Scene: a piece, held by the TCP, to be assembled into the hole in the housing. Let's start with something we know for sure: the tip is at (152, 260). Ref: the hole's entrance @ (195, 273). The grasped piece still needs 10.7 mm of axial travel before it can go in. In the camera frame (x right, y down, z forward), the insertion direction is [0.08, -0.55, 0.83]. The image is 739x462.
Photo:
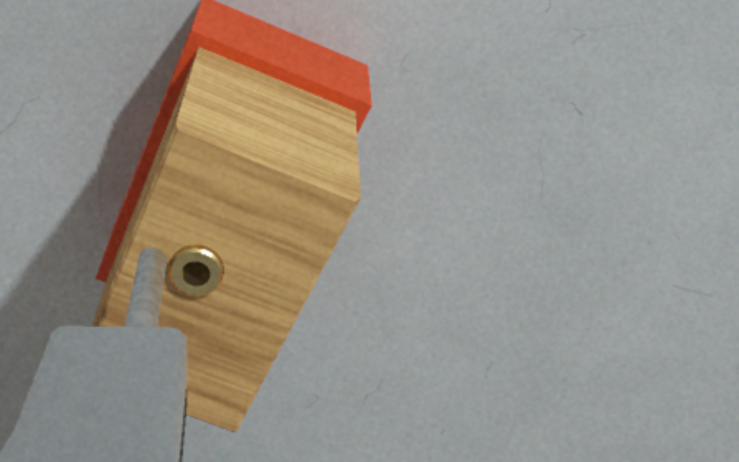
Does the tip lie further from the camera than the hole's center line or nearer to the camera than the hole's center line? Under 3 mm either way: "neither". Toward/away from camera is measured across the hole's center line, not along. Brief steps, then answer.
Tip at (152, 260), hole at (195, 273)
Gap along the axis ≈ 10.7 mm
Pushed straight in, it lands at (162, 225)
Its miss has a component of 39.3 px nearer to the camera
Scale that way ≈ 5.57 px/mm
Offset = 39.3 / 5.57 = 7.1 mm
Final answer: nearer

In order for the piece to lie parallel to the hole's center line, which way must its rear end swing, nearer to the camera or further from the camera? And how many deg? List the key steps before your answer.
Tip at (152, 260)
10 mm back along its center line: (147, 291)
If it were straight, that would be at (142, 296)
The difference has a component of 5.3 px nearer to the camera
At about 6.13 px/mm, that's 5.3 / 6.13 = 0.9 mm
Its rear end leans asin(0.9 / 10) = 5° that way, so its tip points further from the camera
Final answer: further, 5°

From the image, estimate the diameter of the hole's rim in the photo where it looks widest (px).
29 px

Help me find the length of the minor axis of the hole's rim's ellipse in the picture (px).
25 px

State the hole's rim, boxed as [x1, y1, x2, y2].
[181, 261, 210, 286]

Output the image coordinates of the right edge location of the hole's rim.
(210, 277)

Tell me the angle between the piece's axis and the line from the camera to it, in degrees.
26°

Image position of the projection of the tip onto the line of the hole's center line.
(188, 310)
